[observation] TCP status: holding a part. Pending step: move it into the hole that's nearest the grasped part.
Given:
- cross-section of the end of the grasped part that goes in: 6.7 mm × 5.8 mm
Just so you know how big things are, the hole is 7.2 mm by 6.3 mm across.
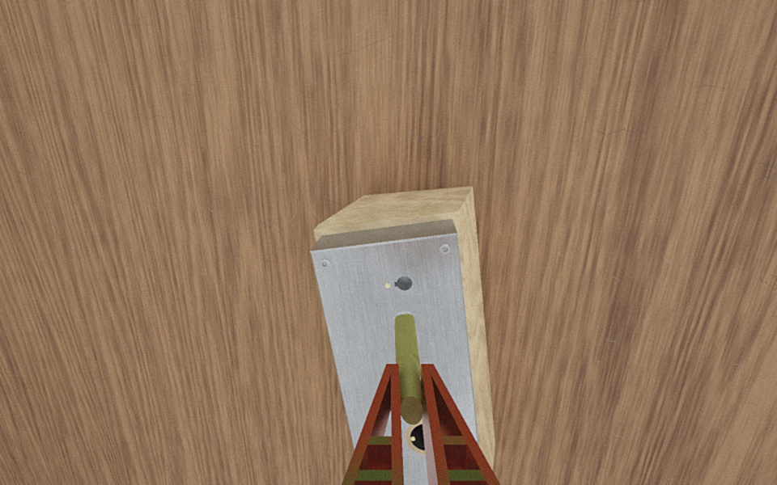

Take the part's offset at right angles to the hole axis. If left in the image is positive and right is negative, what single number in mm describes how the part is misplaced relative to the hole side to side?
-0.7 mm
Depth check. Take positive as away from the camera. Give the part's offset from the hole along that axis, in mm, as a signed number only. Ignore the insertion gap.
+3.6
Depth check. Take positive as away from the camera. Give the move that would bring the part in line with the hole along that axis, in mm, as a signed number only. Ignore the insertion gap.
-3.6
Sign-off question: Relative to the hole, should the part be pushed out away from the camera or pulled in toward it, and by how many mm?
In toward the camera, 3.6 mm
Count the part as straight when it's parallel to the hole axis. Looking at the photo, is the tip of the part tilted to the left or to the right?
To the left.
